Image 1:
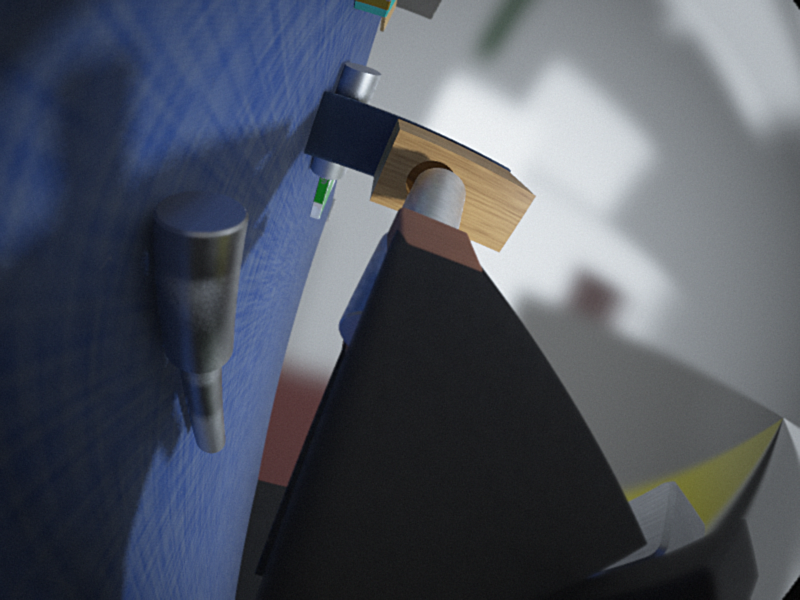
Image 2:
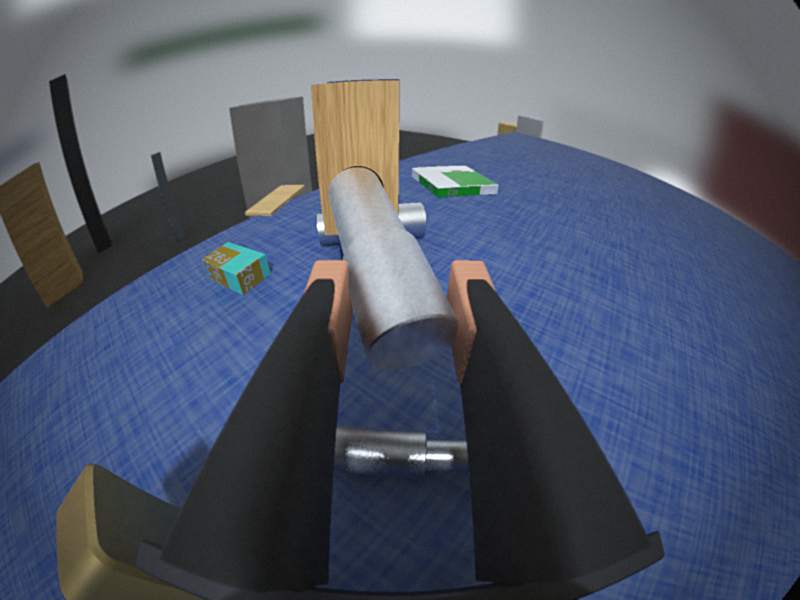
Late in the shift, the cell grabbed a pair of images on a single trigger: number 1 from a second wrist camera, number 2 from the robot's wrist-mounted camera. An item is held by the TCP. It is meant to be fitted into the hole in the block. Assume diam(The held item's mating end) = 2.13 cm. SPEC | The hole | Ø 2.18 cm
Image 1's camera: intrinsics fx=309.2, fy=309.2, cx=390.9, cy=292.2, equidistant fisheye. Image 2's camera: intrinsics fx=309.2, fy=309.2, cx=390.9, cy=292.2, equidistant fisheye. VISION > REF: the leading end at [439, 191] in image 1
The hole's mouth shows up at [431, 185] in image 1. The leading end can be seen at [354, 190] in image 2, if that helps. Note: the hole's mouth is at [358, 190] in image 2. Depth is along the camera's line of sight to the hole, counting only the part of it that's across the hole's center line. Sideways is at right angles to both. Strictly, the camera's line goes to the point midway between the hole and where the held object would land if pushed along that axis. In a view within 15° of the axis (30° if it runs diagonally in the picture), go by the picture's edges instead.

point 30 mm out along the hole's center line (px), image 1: [441, 213]
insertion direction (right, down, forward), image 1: [0.00, -0.63, 0.78]
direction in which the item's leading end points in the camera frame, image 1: [0.29, -0.73, 0.62]
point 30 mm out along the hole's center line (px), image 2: [350, 220]
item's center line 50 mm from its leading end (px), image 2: [389, 280]
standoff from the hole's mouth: 7 mm
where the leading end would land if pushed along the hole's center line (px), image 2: [356, 184]
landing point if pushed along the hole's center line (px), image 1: [437, 185]

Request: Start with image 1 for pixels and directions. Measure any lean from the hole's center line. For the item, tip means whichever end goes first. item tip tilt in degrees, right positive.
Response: 20

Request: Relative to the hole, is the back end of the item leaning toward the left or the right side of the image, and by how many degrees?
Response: Toward the left side, 20 degrees

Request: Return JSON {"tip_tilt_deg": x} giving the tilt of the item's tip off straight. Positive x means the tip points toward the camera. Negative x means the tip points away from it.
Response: {"tip_tilt_deg": 3}

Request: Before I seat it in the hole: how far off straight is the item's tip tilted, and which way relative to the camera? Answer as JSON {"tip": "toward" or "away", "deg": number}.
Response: {"tip": "toward", "deg": 3}

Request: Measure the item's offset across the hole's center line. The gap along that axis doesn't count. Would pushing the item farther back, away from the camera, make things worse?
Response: Yes

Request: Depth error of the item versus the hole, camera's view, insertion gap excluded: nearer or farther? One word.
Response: farther

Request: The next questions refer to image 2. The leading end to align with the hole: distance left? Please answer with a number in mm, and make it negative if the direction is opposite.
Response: -1

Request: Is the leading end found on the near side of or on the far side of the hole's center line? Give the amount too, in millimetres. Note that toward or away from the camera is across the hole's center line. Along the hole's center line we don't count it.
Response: near side, 2 mm

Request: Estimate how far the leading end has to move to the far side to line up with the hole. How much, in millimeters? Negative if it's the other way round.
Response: +2

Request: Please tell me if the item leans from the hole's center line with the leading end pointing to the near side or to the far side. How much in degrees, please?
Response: near side, 6 degrees

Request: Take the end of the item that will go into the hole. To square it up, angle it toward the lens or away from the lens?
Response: Away from the lens
